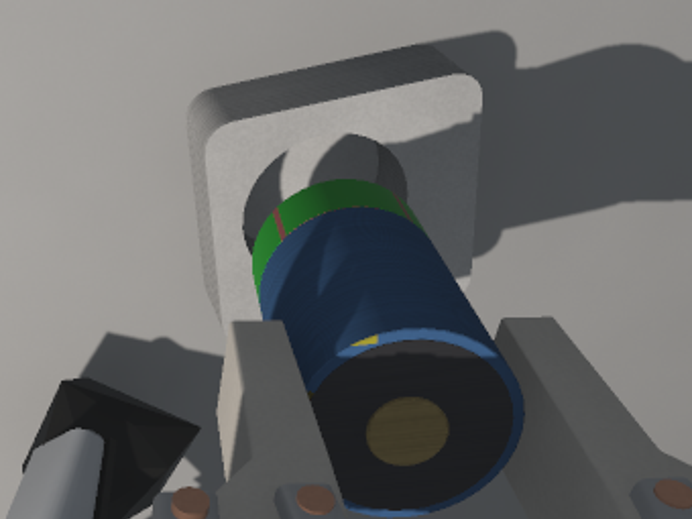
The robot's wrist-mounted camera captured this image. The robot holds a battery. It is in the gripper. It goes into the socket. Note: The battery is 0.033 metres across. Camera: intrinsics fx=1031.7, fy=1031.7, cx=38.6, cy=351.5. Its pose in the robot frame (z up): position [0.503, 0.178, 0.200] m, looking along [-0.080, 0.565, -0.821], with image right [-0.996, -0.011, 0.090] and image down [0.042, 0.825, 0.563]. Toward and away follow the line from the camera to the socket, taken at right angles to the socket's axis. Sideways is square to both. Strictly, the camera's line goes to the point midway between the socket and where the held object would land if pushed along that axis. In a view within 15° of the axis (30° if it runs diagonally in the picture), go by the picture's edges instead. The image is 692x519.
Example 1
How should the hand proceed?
Swing the battery's tail end 5° right and 10° away from the camera, pivoting on its leading end. Move the battery 3.2 mm right and 4.3 mm towards the camera. Then slide it straight in.

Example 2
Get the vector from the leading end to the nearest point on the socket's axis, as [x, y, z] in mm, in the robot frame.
[0.2, -5.3, 0.0]

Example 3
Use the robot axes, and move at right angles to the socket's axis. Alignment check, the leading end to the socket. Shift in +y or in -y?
-y

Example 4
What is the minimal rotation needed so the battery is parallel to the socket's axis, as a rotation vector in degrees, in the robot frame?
[-5, -10, 0]

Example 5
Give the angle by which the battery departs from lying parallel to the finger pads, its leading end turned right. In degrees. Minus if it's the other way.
+6

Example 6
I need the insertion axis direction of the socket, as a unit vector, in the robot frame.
[0.00, 0.00, -1.00]

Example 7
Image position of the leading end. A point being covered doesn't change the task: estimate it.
(336,258)

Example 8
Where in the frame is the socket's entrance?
(325,212)

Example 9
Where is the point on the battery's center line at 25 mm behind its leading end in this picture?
(360,316)

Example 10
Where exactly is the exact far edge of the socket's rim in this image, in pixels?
(362,267)

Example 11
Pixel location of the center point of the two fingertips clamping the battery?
(380,367)

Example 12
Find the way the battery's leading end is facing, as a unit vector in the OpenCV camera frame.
[0.08, -0.49, 0.87]

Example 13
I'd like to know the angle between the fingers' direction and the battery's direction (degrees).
11

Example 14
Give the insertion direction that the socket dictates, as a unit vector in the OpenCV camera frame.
[-0.09, -0.56, 0.82]

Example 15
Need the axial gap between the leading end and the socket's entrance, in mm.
9.4

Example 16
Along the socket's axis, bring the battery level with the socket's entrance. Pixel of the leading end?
(321,235)

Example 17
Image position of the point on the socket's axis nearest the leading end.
(340,233)
